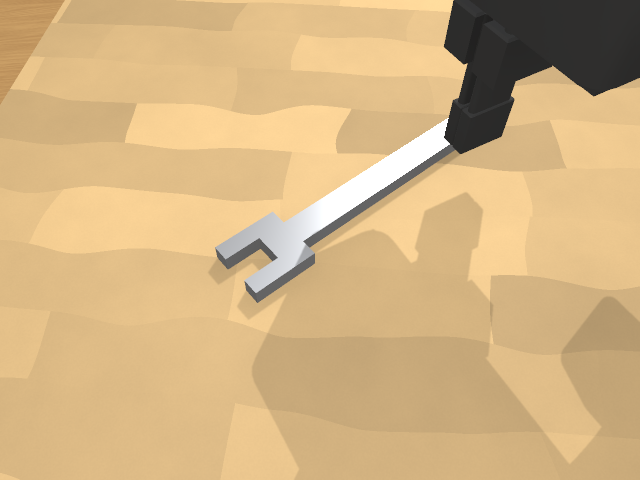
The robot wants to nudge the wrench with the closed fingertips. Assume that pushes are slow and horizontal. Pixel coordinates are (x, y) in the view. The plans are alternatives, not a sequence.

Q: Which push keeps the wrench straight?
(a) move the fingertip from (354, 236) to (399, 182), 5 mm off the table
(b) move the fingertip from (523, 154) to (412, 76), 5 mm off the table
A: (a)

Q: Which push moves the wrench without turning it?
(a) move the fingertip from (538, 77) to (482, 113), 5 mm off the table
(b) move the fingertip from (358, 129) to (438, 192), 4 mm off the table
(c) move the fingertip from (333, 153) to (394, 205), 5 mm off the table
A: (a)

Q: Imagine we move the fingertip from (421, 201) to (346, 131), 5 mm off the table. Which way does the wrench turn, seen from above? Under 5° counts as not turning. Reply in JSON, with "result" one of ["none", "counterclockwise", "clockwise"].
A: {"result": "counterclockwise"}

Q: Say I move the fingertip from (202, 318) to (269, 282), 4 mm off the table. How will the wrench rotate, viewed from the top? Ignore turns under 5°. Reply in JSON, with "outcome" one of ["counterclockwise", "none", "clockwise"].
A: {"outcome": "none"}

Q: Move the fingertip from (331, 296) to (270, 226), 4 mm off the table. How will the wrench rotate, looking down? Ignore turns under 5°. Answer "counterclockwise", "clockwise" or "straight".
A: clockwise

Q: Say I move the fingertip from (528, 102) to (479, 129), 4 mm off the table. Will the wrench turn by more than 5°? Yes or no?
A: No

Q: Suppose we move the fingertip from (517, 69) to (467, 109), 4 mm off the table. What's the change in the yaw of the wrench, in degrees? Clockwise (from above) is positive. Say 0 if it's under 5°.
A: 0
